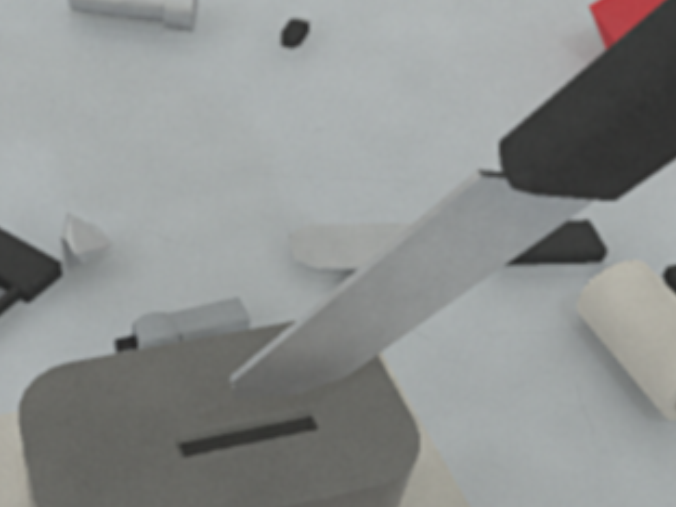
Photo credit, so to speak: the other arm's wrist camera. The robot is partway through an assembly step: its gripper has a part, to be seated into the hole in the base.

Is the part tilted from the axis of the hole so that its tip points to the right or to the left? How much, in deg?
Left, 27 degrees
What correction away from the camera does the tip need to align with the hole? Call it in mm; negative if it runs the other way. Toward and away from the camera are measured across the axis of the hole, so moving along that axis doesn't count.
2
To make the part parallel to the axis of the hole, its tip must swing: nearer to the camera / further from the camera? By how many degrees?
Nearer, 7 degrees
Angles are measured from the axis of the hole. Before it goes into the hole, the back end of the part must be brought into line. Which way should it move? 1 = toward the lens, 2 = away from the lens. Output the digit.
2
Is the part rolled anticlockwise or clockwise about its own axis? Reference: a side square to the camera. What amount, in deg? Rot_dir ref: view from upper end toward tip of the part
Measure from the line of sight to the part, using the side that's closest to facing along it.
Clockwise, 26 degrees
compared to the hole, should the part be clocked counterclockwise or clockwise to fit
clockwise
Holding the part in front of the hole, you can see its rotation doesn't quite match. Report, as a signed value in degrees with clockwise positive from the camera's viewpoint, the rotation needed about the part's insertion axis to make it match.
+4 degrees
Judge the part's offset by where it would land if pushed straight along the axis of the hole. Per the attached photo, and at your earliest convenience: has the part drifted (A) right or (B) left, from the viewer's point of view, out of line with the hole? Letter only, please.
A
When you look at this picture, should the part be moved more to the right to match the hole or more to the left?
left
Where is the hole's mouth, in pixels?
[249, 433]
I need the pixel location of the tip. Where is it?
[266, 395]
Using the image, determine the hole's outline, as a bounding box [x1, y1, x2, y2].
[178, 412, 319, 454]
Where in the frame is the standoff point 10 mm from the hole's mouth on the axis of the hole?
[254, 400]
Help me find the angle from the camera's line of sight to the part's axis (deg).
41 degrees
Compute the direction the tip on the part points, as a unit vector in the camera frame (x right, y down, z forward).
[-0.45, 0.48, 0.75]
